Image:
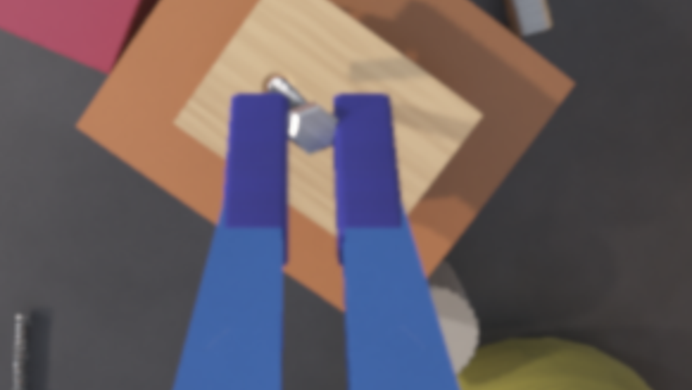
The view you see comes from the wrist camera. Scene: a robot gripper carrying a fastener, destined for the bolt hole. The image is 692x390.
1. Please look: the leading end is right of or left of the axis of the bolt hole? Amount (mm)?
0.4 mm right
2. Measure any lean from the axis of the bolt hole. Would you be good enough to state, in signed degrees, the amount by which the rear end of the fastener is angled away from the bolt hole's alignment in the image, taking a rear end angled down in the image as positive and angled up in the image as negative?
+4°
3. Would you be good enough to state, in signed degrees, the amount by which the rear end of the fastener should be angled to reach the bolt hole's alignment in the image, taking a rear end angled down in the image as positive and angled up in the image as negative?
-4°
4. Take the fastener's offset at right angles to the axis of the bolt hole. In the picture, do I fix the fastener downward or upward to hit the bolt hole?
Fix it downward in the picture.
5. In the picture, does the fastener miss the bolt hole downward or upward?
It misses upward in the picture.
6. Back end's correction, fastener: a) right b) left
b
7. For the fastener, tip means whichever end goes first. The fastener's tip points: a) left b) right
a
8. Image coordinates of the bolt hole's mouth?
(278, 87)
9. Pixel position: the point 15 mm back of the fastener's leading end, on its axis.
(295, 108)
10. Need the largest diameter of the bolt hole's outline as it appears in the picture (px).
24
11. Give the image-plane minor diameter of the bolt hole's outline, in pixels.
23
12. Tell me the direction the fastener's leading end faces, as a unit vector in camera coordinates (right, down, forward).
[-0.20, -0.27, 0.94]
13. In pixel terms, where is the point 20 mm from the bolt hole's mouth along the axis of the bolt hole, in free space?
(274, 104)
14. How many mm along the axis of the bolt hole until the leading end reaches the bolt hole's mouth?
Can't tell exactly when looking along the axis: roughly 4 to 22 mm. A side view would help.
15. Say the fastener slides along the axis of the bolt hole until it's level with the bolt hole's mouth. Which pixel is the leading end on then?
(280, 82)
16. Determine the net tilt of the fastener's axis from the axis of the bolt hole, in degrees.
12
